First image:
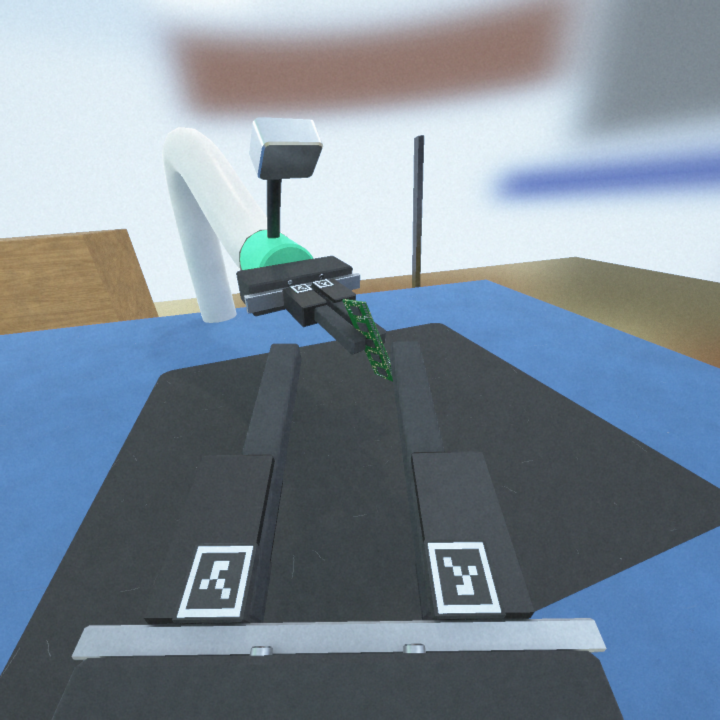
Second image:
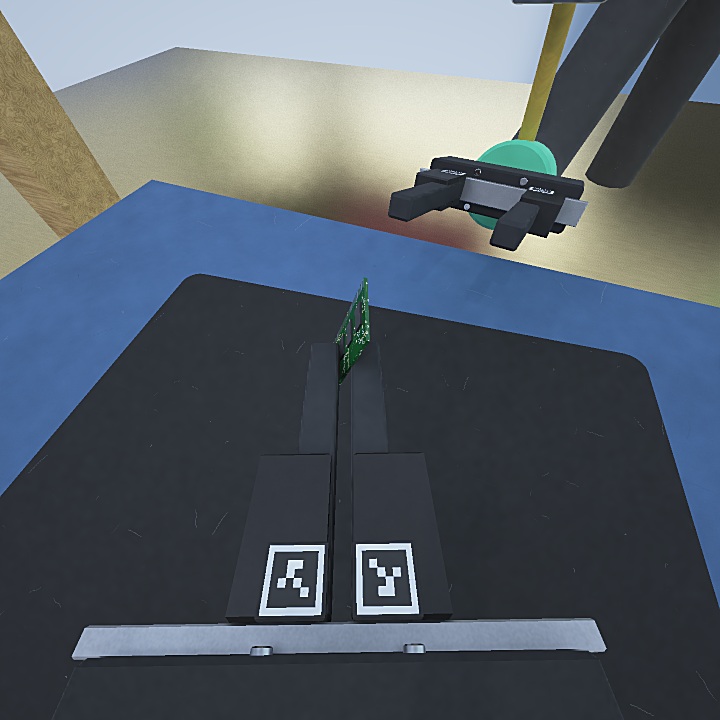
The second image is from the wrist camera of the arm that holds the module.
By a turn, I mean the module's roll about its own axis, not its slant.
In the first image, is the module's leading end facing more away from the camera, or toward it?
Toward
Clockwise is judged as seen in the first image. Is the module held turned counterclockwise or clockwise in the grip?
Counterclockwise
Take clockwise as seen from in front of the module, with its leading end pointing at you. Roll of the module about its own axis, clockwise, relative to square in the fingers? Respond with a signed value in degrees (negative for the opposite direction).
-17
